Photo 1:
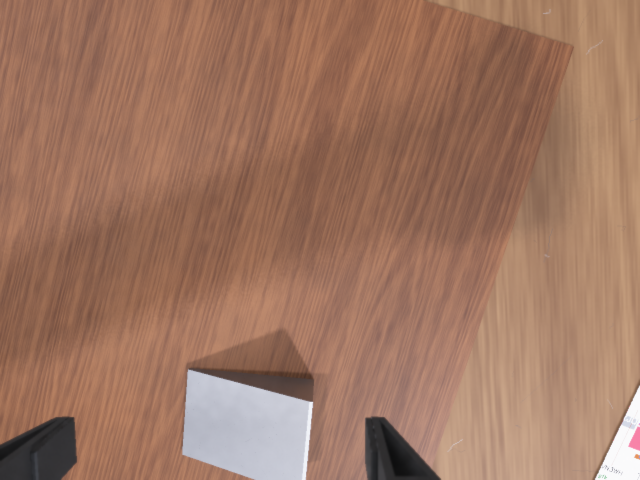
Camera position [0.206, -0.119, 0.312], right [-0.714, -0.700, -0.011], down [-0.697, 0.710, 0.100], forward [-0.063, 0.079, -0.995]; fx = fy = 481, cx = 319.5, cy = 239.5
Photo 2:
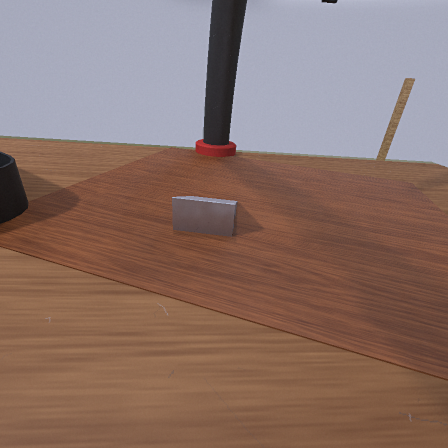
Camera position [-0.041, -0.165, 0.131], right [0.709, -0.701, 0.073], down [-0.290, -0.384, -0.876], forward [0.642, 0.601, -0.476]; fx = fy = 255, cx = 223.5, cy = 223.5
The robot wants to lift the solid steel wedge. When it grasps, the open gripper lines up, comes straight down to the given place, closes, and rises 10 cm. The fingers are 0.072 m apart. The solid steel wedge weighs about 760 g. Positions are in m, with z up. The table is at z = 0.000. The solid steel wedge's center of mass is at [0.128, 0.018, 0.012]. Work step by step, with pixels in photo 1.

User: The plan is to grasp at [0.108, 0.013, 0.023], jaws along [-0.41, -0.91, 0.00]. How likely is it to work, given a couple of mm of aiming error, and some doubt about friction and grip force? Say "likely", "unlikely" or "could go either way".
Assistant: Open fingertips: [238, 469] and [344, 430]
Their height above the table: 0.023 m
Way in: clear.
The fingers overlap it by 0.012 m from their tips.
They meet a corner or a slope.
That's too steep for friction to hold.
Answer: unlikely
